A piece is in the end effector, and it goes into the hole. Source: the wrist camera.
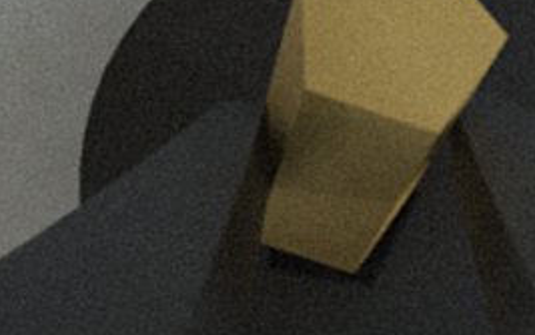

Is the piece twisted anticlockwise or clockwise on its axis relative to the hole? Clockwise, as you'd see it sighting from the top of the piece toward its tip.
clockwise
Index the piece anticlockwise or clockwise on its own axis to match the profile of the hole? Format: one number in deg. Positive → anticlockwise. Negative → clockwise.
7
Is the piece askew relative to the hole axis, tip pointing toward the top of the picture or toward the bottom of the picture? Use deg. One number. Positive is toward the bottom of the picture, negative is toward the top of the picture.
7
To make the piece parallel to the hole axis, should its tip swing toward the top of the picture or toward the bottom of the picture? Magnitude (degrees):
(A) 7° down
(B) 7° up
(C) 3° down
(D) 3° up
B
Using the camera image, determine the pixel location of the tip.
[324, 193]
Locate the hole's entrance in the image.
[330, 205]
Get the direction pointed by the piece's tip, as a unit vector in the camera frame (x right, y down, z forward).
[-0.18, 0.40, 0.90]
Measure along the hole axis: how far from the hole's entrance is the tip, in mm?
Unclear from nearly end-on: roughly 2 to 26 mm. A side view would settle it.
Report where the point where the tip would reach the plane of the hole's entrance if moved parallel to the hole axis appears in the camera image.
[327, 206]
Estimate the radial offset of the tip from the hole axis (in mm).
0.4 mm
